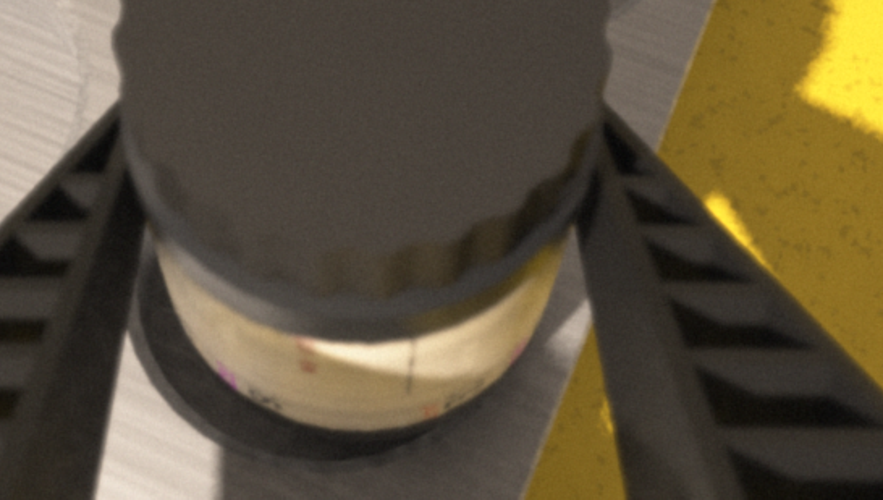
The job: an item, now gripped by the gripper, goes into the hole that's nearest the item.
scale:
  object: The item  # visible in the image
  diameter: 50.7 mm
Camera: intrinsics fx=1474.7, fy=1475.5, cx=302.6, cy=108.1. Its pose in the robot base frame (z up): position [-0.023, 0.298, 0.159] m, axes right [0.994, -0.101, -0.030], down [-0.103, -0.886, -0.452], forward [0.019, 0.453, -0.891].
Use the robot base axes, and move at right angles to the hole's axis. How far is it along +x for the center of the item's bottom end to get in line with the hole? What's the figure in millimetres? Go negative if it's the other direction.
-4.6
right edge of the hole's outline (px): (516, 263)
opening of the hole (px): (324, 266)
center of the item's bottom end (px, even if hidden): (358, 257)
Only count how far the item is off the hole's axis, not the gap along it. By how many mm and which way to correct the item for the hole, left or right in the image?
4.5 mm left
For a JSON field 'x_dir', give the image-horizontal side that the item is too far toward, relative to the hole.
right
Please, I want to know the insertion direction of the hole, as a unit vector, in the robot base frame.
[0.00, 0.00, -1.00]
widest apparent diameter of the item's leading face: 347 px
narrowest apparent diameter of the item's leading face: 324 px
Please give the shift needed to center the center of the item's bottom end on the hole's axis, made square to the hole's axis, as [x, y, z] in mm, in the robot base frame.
[-4.6, 0.0, 0.0]
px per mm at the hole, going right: 7.4
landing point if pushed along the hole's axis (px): (358, 263)
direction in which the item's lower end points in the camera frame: [0.03, 0.45, 0.89]
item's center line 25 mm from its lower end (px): (359, 181)
